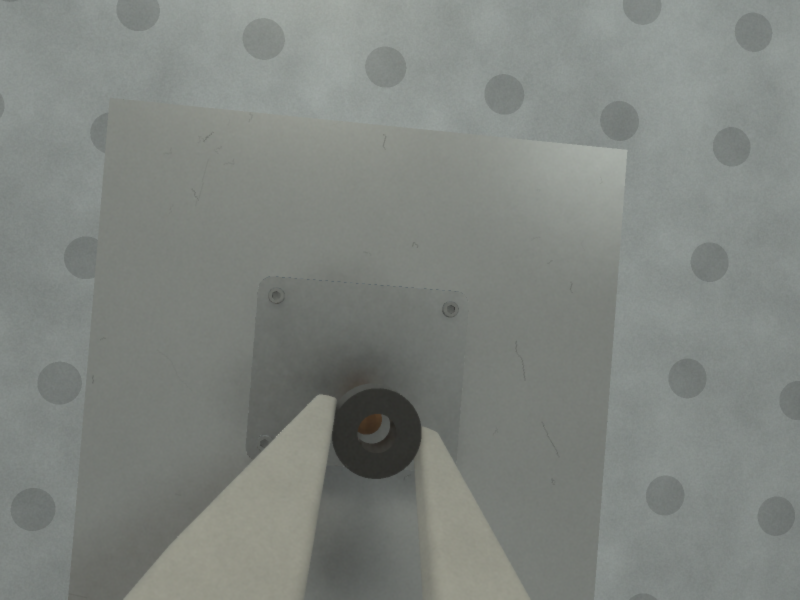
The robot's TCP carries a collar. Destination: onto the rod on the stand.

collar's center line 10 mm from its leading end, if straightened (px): x=374, y=432
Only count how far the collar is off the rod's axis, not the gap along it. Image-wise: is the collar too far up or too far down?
Too far up
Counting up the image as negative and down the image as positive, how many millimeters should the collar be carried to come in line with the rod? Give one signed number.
+1 mm
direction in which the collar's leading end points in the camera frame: [-0.12, 0.02, 0.99]
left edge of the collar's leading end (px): x=330, y=426
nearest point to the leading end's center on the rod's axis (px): x=369, y=428
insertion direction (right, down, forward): [-0.08, 0.01, 1.00]
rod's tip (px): x=367, y=420
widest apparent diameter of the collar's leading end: 84 px
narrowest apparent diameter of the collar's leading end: 82 px
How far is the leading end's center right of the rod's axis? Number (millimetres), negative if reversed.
1
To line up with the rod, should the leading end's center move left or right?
left
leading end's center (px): x=372, y=425
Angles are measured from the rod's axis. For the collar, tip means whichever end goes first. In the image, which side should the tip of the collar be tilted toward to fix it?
Right
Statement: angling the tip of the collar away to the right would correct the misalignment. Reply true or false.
true
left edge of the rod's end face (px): x=357, y=420
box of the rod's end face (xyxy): [357, 410, 376, 429]
